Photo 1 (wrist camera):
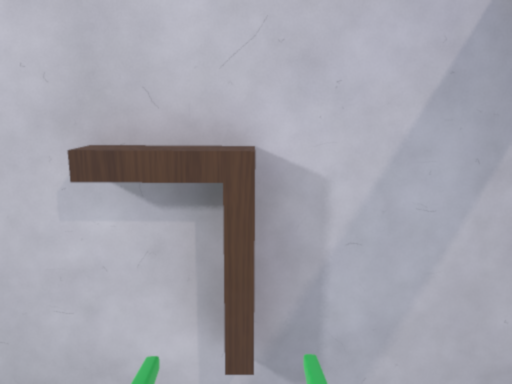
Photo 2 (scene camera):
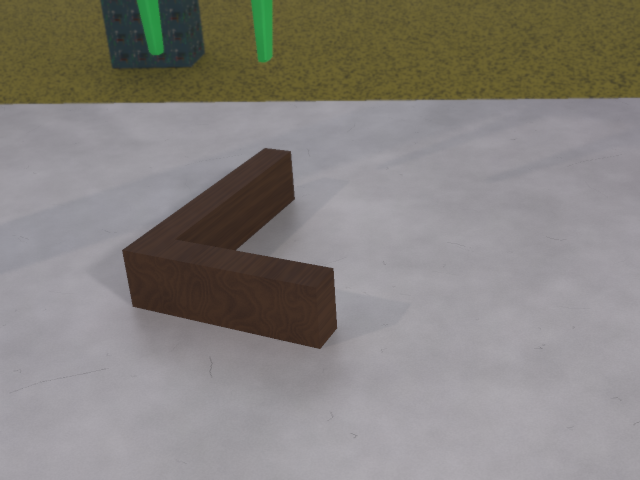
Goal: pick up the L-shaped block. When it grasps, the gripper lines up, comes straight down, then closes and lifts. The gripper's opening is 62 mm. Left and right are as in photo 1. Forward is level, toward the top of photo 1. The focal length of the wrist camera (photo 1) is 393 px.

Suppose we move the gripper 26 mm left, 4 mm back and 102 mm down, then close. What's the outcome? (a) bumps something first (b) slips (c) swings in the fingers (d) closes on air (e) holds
a

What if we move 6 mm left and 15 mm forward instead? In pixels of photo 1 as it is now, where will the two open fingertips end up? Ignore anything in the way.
(142, 330) and (289, 328)

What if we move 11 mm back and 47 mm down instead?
(180, 326) and (292, 325)

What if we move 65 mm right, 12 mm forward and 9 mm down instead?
(307, 323) and (446, 321)

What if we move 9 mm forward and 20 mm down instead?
(168, 320) and (298, 318)

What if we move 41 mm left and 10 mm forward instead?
(60, 340) and (207, 339)

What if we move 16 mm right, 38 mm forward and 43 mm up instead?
(174, 341) and (378, 338)
